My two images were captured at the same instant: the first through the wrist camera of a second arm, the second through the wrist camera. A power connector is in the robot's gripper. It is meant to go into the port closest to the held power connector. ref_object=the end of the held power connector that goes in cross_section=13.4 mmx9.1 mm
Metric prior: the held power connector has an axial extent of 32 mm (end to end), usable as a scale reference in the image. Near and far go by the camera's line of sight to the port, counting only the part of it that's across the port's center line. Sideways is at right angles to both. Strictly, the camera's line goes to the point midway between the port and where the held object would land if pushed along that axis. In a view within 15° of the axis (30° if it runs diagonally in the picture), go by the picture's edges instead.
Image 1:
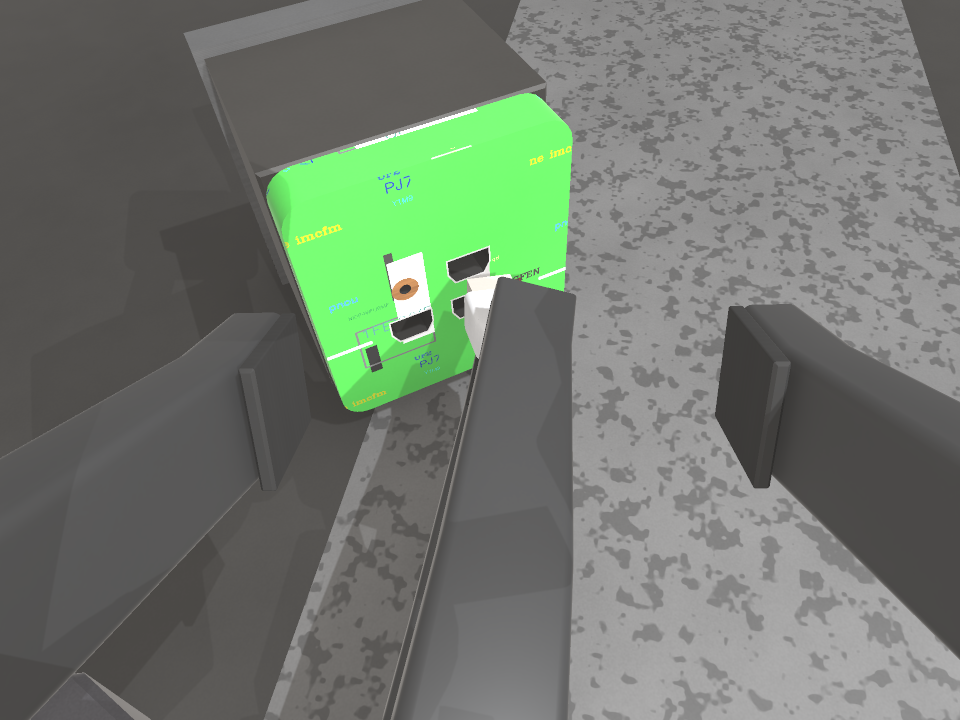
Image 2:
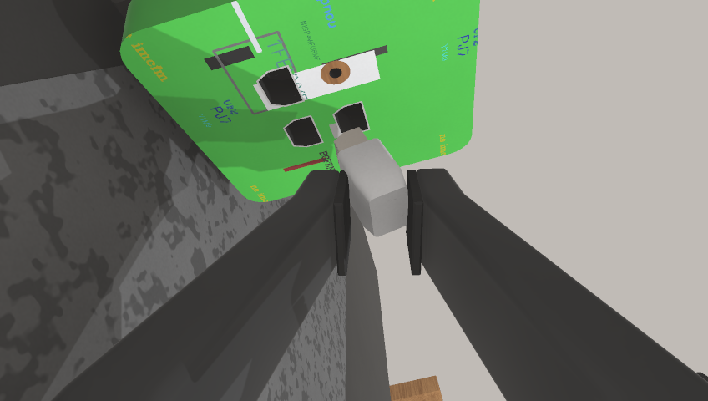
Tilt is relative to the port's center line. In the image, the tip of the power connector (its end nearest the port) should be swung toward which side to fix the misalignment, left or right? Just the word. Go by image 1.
left
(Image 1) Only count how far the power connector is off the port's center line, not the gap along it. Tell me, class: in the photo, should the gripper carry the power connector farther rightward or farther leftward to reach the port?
It should carry it farther leftward.
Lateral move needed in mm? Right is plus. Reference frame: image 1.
-0.9 mm
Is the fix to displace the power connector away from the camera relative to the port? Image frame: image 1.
No
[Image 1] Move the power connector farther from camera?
No
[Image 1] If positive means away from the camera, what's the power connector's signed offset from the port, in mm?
+3.5 mm
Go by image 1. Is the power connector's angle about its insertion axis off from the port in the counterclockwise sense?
No.
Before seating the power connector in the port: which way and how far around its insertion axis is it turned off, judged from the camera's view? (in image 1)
clockwise 8°
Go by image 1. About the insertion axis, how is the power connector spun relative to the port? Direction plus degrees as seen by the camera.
CW 8°
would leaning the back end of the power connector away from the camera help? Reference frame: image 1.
yes
